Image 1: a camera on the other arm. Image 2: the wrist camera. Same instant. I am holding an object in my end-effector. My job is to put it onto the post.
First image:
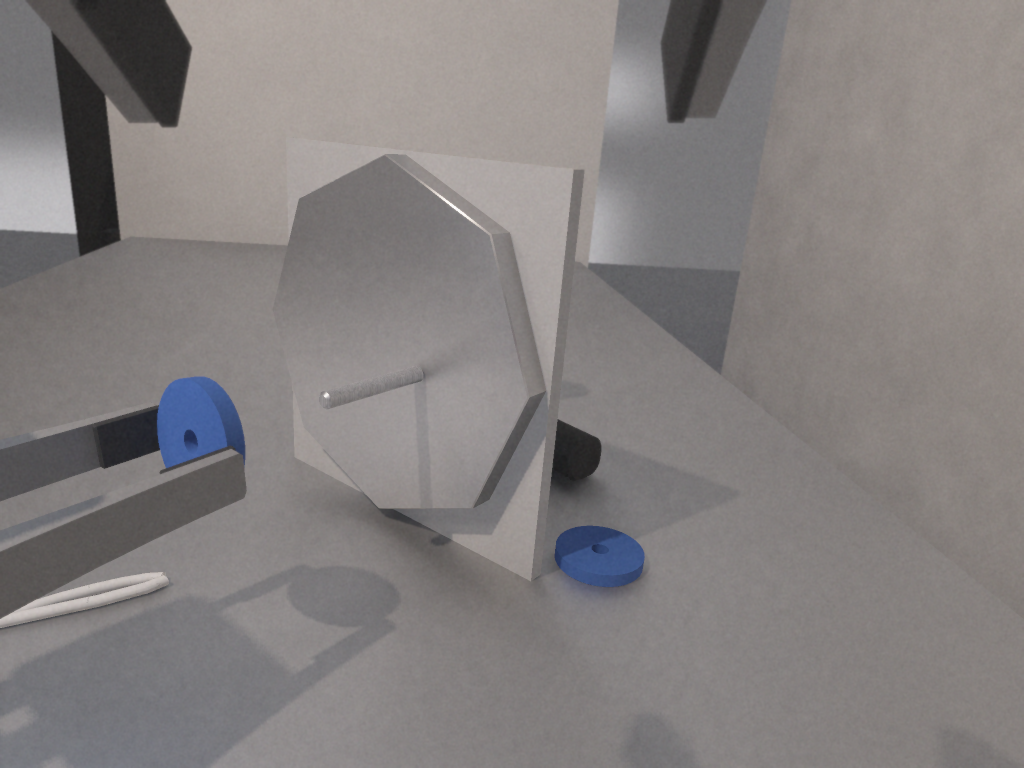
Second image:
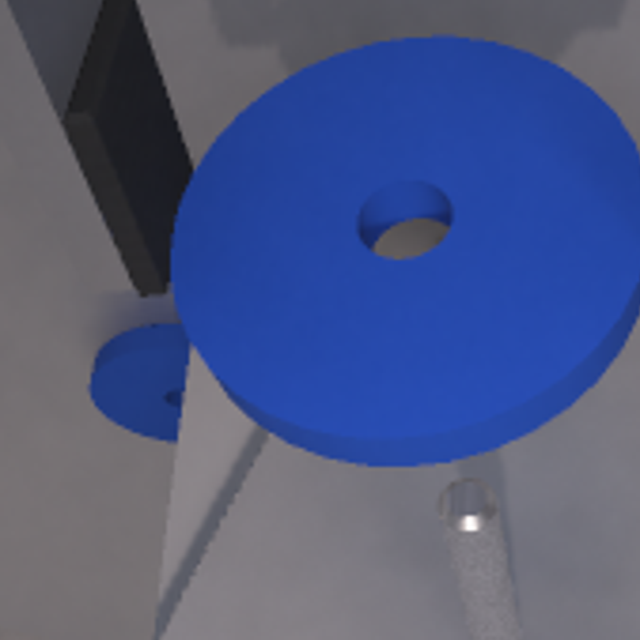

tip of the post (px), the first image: (322, 401)
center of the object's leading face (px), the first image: (208, 437)
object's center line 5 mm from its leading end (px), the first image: (192, 441)
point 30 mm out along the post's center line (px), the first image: (240, 424)
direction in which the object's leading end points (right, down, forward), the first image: [0.58, -0.13, 0.80]
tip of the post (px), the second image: (466, 499)
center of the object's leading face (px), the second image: (416, 256)
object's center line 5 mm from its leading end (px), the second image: (405, 222)
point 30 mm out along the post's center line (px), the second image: (431, 339)
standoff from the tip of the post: 40.0 mm
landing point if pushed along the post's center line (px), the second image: (466, 489)
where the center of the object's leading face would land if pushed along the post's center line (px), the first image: (322, 404)
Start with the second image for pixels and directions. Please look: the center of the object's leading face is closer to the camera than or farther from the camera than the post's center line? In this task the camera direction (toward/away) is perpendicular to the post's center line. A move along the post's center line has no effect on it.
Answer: farther
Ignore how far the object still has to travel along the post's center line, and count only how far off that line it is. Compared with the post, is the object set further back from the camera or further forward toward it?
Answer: Further back
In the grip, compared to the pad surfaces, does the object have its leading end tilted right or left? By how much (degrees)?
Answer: right, 2 deg
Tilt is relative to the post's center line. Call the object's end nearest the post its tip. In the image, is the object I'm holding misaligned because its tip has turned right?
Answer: Yes
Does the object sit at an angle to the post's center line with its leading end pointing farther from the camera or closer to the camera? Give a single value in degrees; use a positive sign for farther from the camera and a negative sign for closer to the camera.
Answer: 5
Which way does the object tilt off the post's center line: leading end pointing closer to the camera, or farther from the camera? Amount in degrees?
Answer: farther, 5 deg
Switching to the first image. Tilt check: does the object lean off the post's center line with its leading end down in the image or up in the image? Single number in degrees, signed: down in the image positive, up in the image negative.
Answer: 4
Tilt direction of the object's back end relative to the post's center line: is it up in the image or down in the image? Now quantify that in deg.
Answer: up, 4 deg
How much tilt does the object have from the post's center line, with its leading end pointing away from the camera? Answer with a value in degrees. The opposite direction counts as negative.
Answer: 4
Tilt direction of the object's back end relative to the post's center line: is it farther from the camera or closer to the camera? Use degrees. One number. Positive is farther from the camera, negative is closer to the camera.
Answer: -4
